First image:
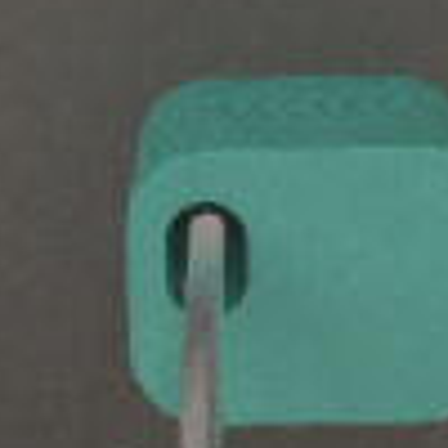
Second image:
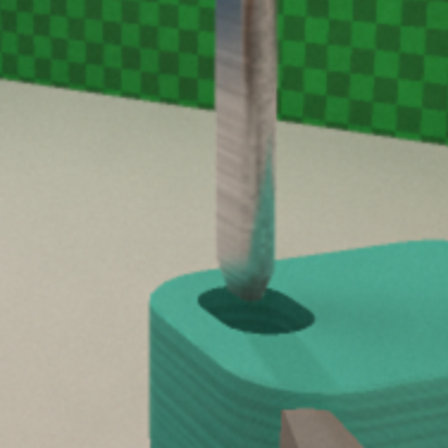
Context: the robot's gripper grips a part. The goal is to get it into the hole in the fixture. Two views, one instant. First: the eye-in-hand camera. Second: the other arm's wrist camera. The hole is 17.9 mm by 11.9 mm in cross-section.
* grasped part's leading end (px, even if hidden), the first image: (207, 241)
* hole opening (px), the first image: (206, 260)
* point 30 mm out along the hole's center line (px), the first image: (205, 337)
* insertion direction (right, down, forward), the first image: [0.02, -0.36, 0.93]
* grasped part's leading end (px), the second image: (244, 292)
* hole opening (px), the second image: (255, 308)
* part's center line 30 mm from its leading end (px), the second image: (245, 61)
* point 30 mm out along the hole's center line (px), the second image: (259, 74)
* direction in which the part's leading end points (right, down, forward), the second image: [0.04, 0.96, 0.28]
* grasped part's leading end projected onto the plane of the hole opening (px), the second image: (244, 299)
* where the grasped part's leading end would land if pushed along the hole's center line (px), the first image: (208, 238)
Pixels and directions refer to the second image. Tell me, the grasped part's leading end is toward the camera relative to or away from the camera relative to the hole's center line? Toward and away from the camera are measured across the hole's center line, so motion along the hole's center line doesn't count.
away
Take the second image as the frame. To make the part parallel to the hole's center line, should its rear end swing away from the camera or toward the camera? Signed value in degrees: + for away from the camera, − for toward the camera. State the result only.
0
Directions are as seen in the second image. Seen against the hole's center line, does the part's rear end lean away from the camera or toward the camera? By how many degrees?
0 degrees
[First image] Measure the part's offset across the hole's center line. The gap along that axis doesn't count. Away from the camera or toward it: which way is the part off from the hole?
toward
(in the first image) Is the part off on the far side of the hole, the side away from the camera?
No
